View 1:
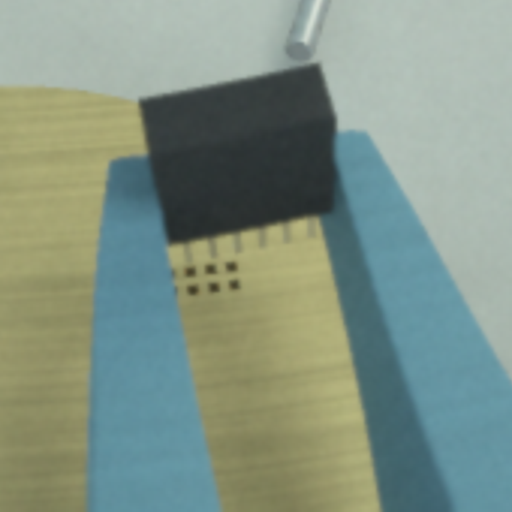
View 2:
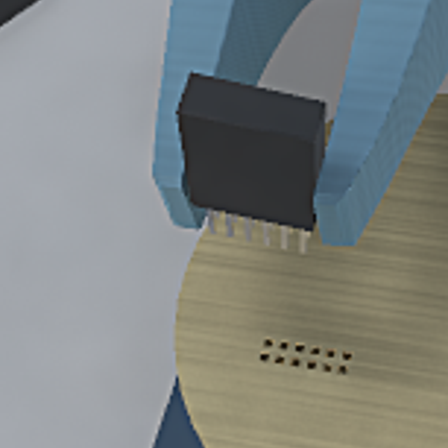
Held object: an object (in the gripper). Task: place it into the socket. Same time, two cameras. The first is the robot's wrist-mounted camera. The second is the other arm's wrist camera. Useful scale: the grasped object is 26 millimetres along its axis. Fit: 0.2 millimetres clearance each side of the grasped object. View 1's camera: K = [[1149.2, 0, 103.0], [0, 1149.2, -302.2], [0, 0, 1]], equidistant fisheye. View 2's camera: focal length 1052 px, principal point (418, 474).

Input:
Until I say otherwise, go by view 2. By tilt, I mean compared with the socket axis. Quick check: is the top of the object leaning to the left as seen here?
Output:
No.
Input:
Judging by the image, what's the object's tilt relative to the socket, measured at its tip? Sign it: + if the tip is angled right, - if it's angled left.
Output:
-8°
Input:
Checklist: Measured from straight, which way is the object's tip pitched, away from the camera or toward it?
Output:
The tip is pitched 5° away from the camera.
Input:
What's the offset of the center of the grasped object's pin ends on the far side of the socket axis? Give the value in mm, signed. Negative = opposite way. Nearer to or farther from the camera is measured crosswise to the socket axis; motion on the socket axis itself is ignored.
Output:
7.3
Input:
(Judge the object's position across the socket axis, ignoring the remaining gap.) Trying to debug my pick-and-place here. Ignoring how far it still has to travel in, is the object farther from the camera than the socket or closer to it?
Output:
Farther
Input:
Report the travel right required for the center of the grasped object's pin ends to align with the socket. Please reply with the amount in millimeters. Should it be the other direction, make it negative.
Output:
1.1
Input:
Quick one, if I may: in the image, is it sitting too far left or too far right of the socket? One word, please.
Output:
left
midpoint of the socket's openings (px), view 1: (181, 281)
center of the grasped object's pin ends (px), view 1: (248, 237)
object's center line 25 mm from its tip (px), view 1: (236, 112)
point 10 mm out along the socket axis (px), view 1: (187, 246)
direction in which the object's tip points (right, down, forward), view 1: [0.14, 0.79, 0.59]
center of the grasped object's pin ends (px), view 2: (260, 233)
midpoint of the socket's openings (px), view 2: (305, 356)
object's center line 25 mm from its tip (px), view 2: (252, 110)
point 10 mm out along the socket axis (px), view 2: (295, 322)
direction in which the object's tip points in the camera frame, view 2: [-0.10, 0.36, 0.93]
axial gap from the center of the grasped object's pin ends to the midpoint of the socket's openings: 22.5 mm
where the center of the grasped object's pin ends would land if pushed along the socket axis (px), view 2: (286, 319)
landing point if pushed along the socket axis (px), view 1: (226, 319)
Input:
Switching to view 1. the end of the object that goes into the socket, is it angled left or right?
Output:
right
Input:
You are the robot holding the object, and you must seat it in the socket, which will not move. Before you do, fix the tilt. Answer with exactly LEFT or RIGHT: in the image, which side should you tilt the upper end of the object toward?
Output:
RIGHT
